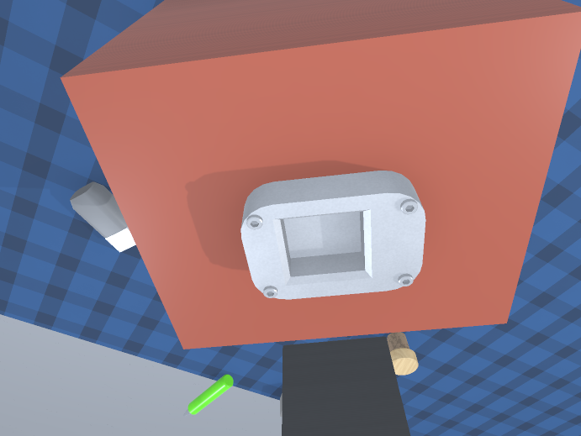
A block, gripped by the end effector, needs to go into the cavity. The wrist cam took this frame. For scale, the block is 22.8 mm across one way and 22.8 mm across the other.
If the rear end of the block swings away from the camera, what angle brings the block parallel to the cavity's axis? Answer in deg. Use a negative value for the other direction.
3
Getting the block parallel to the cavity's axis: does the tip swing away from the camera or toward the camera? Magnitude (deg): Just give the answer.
toward, 3°
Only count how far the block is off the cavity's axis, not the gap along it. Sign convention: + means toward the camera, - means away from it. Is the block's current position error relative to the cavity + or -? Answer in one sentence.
The error is +.
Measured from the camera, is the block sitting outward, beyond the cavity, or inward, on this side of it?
Inward
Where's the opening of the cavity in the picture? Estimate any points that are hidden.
[325, 250]
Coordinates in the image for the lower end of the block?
[337, 370]
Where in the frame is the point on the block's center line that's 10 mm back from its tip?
[342, 412]
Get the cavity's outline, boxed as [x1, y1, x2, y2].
[280, 215, 366, 281]
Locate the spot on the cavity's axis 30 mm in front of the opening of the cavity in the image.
[333, 328]
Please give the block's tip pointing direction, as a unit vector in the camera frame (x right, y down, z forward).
[-0.01, -0.52, 0.86]
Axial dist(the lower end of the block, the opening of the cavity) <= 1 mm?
no
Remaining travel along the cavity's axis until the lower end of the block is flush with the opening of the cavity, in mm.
43 mm
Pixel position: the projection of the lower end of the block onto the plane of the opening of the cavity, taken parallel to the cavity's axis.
[324, 244]
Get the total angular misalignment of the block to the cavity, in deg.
3°
